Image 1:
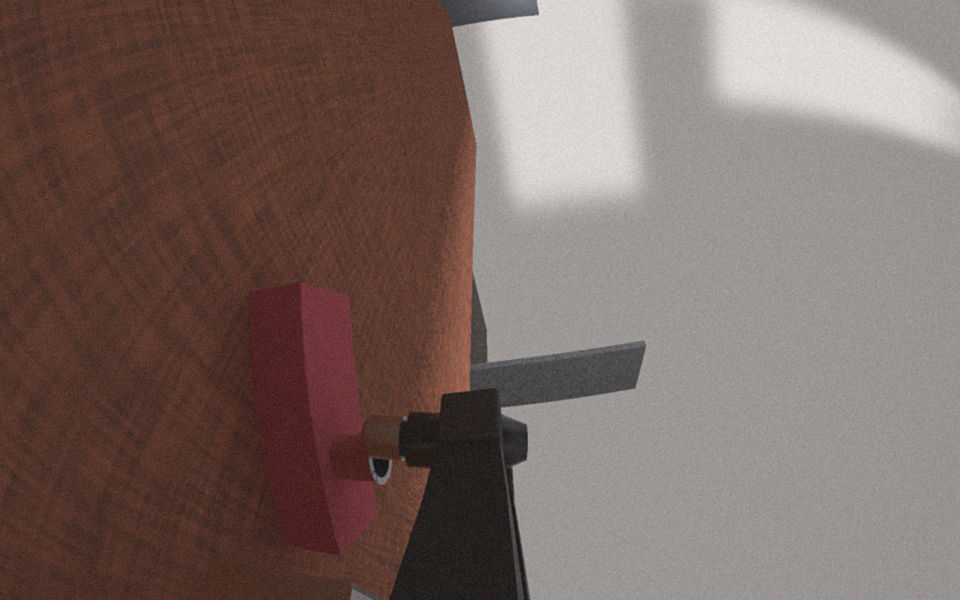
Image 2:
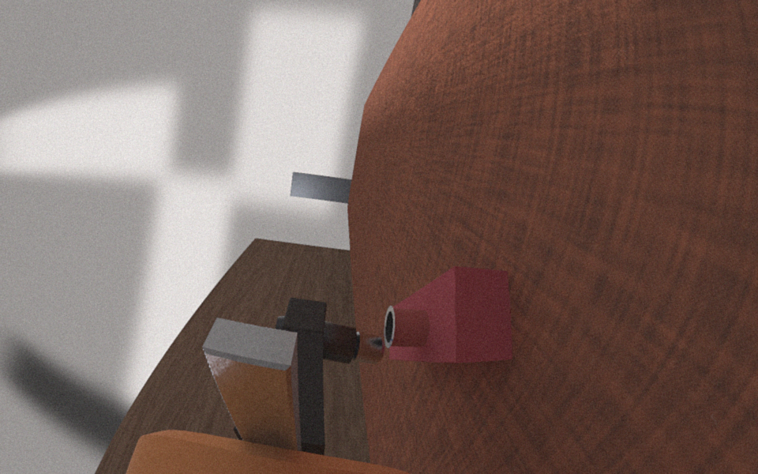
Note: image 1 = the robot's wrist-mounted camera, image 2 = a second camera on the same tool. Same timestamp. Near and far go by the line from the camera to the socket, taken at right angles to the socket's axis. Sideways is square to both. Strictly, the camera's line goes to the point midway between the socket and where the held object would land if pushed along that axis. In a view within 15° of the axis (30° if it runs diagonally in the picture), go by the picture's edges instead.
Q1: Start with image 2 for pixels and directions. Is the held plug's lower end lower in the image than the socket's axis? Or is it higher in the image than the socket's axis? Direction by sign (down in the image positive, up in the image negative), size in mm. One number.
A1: 10.7
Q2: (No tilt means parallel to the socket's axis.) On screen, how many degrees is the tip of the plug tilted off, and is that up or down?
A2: 6°, down
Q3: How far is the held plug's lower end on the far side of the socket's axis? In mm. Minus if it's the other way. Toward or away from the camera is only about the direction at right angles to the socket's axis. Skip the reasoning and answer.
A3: 9.4
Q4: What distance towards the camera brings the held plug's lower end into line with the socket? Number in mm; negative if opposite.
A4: 9.4
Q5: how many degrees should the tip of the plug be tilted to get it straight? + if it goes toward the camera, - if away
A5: +7°
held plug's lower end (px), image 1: x=365, y=435
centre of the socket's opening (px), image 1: x=381, y=457
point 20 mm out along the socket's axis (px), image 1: x=439, y=456
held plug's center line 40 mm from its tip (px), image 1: x=500, y=442
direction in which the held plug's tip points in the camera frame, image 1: [-1.00, -0.01, 0.04]
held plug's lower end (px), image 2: x=380, y=350
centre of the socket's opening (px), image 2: x=389, y=326
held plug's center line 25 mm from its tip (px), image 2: x=326, y=340
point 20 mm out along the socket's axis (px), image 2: x=341, y=323
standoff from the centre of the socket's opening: 0.9 mm
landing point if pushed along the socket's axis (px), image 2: x=382, y=350
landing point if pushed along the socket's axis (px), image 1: x=363, y=435
